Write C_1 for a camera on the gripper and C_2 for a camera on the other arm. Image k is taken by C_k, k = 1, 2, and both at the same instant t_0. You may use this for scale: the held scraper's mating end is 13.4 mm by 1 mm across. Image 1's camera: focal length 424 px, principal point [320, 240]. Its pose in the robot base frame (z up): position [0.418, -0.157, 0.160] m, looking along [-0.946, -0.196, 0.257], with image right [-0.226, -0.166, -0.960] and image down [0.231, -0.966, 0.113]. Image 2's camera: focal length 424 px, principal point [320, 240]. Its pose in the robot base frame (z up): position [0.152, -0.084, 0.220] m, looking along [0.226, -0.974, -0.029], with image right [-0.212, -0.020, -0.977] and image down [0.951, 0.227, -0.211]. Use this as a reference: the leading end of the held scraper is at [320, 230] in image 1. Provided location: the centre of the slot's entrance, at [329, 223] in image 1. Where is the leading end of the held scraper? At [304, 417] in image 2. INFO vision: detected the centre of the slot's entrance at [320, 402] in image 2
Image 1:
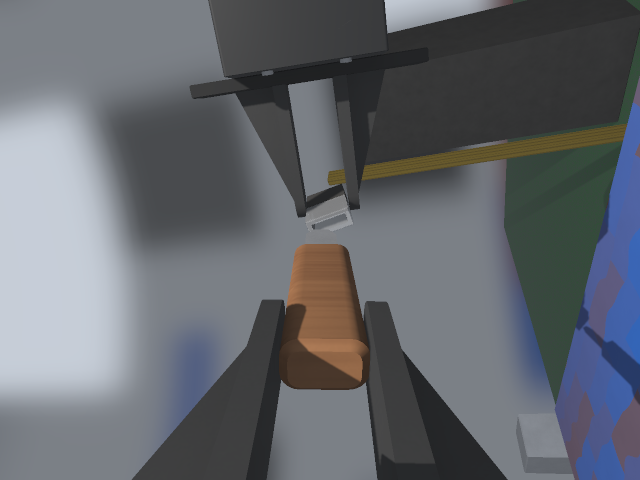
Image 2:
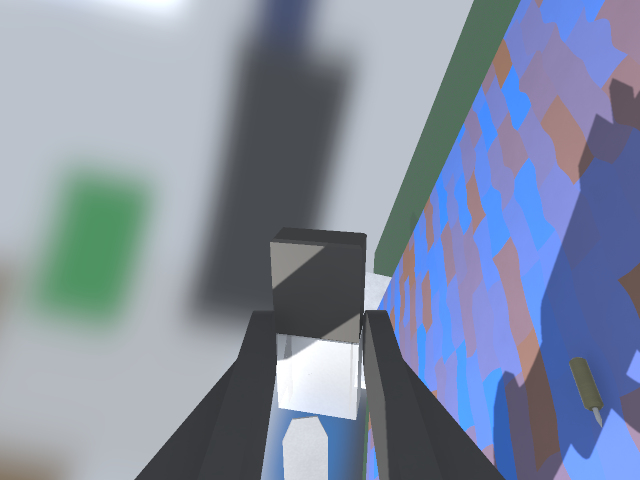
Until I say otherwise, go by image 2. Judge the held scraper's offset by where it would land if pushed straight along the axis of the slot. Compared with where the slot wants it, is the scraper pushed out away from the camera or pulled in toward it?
Pushed out
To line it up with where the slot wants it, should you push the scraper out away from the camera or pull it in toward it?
Pull in
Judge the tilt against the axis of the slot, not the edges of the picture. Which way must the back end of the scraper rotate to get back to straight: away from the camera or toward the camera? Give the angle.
Away from the camera, 3°
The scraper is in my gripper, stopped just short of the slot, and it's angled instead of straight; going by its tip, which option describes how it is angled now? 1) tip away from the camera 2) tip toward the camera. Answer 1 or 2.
1
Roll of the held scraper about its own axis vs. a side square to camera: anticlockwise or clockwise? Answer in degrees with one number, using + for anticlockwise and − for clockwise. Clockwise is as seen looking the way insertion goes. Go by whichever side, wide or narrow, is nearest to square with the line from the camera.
-6
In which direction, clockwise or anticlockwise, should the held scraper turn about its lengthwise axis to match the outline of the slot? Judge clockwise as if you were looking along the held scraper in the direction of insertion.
anticlockwise
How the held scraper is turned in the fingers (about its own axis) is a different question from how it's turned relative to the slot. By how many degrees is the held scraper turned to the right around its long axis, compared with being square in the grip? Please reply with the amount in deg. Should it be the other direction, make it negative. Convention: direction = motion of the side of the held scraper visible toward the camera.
0
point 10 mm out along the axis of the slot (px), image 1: [330, 230]
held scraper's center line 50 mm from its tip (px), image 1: [322, 269]
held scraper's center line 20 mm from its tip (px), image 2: [306, 470]
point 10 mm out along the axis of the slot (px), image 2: [320, 429]
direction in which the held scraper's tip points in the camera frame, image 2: [-0.01, -0.94, -0.33]
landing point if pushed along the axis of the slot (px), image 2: [304, 401]
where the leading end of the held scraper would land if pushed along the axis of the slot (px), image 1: [320, 226]
